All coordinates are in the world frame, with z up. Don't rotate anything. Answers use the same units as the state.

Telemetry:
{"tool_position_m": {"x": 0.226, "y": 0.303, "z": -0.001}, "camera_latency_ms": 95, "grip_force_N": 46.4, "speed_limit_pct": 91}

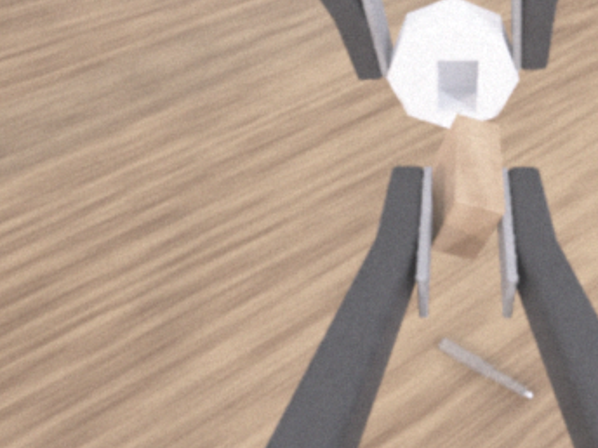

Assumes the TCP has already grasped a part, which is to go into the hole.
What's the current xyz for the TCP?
{"x": 0.226, "y": 0.303, "z": -0.001}

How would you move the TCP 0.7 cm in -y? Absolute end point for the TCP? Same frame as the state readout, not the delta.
{"x": 0.226, "y": 0.296, "z": -0.001}
